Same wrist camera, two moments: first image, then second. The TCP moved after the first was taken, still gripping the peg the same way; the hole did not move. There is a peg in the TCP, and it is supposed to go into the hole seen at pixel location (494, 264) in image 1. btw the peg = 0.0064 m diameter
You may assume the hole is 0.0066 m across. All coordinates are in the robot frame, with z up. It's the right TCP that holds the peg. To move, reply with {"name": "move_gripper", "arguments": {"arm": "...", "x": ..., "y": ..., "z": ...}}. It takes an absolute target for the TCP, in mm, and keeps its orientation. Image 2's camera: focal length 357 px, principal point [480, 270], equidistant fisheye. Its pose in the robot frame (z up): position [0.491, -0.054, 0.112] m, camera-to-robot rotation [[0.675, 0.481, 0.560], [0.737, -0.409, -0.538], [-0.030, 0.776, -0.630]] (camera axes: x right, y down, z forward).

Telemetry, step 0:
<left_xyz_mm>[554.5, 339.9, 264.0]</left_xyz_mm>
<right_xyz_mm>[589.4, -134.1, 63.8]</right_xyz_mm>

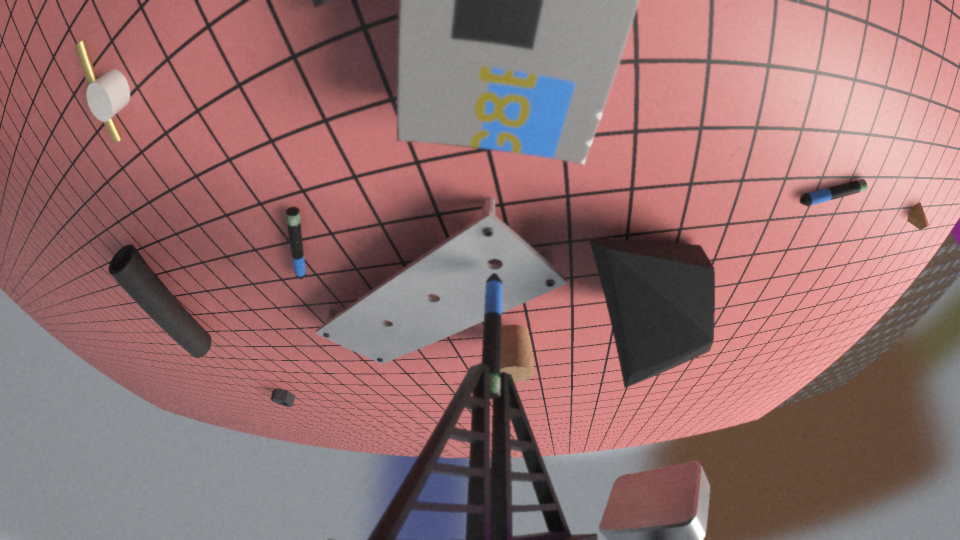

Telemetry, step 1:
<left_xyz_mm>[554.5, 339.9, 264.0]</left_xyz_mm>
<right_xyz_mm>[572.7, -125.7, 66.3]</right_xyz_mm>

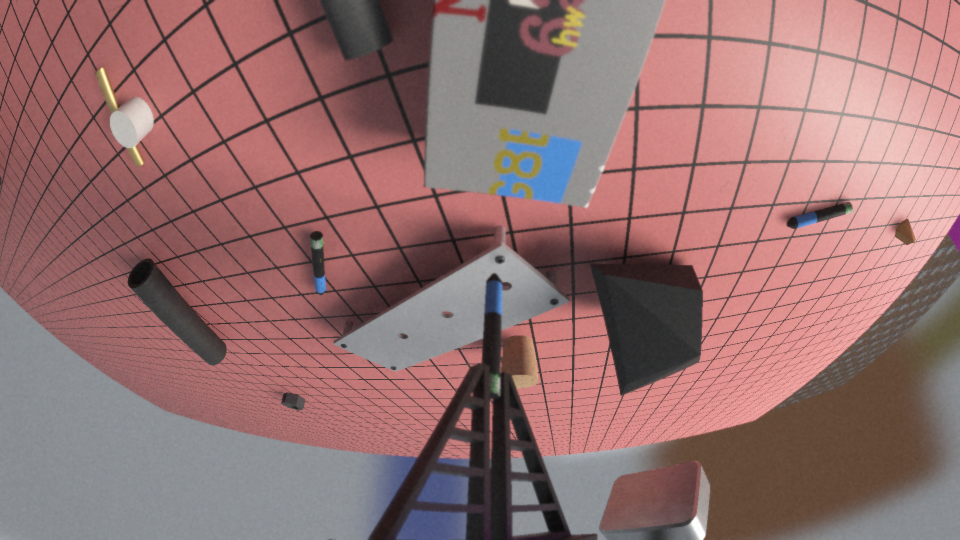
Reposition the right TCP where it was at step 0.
{"name": "move_gripper", "arguments": {"arm": "right", "x": 589.4, "y": -134.1, "z": 63.8}}
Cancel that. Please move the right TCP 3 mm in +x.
{"name": "move_gripper", "arguments": {"arm": "right", "x": 575.7, "y": -125.7, "z": 66.3}}
